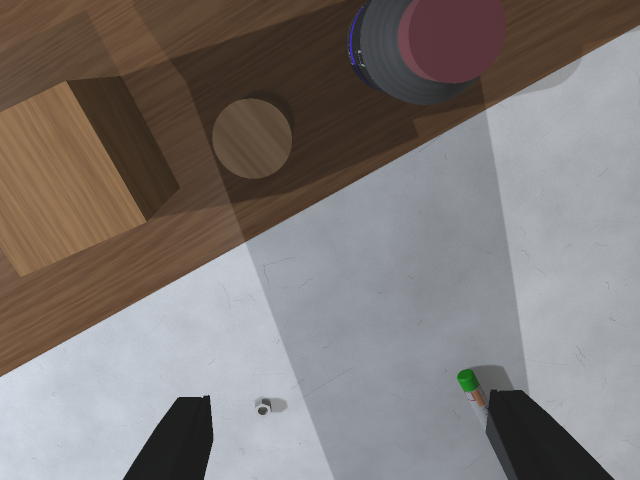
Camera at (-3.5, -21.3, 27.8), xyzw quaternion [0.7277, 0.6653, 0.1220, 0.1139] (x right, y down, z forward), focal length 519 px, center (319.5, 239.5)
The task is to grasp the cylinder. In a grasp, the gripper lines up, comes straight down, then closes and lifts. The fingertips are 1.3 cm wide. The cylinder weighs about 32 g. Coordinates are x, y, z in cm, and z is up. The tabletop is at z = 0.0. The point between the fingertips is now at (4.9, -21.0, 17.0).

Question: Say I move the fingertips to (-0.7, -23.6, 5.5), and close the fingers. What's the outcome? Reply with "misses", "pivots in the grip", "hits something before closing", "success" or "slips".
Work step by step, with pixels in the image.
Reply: Open fingertips: (175, 135) and (339, 133)
Their height above the table: 5.5 cm
Way in: clear.
The fingers overlap it by 1.0 cm from their tips.
Width at the pads: 3.1 cm
Once gripped, the pads press on it head-on.
Weight: about 32 g
Center of mass: (259, 129), 0.1 cm horizontally from the middle of where it's gripped
The pads can hold that.
Answer: success
